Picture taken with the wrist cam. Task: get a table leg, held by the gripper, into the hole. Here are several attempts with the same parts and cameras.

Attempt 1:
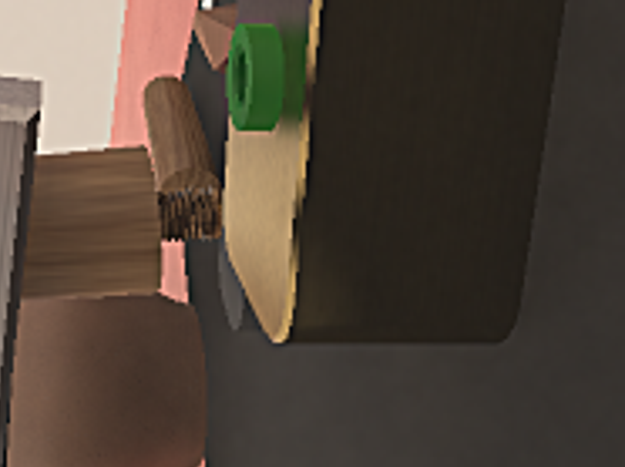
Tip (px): (217, 212)
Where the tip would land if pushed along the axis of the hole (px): (228, 212)
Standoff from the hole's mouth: 1.8 mm

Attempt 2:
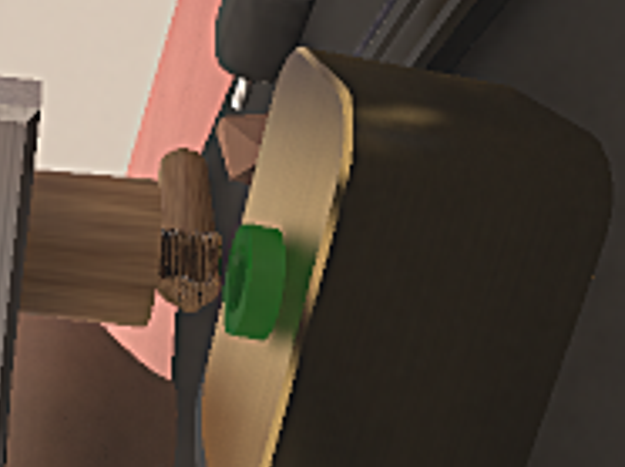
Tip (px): (216, 259)
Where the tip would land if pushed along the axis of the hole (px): (226, 260)
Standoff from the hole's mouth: 1.5 mm
